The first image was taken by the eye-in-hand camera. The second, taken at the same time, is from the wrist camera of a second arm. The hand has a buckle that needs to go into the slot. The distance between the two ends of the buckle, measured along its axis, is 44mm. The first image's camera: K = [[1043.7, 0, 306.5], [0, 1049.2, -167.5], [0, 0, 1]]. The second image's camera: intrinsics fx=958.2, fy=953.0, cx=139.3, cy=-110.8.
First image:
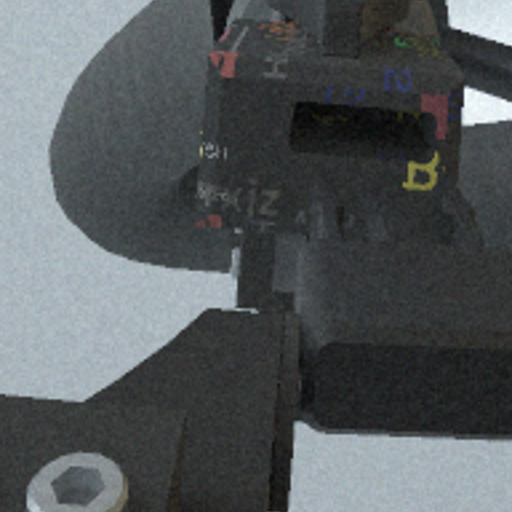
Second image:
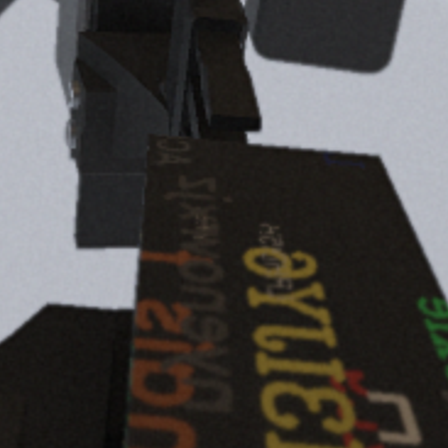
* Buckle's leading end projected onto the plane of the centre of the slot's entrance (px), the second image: (233, 232)
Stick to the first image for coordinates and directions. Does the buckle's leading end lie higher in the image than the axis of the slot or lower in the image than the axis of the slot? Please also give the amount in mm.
Lower, 5 mm
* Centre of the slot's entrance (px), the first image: (362, 132)
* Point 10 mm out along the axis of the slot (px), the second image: (271, 208)
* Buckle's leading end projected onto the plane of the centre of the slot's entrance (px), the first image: (377, 173)
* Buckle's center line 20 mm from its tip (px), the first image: (402, 264)
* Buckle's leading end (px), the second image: (227, 182)
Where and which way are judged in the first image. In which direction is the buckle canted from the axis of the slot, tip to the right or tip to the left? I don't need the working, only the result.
Left
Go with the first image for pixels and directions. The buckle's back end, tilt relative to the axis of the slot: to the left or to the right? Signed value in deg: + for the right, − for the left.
3
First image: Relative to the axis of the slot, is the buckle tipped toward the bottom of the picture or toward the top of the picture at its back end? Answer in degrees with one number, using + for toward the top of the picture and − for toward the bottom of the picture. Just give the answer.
-4
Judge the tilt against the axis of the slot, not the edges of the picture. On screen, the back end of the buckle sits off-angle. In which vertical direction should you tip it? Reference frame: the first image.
Up
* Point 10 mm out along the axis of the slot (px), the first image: (365, 150)
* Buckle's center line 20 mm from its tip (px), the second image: (212, 102)
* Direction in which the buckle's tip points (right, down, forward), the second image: [0.02, 0.25, -0.97]
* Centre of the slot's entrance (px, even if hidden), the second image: (281, 257)
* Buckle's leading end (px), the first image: (381, 196)
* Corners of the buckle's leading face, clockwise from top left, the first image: (314, 168), (450, 175), (447, 224), (311, 217)
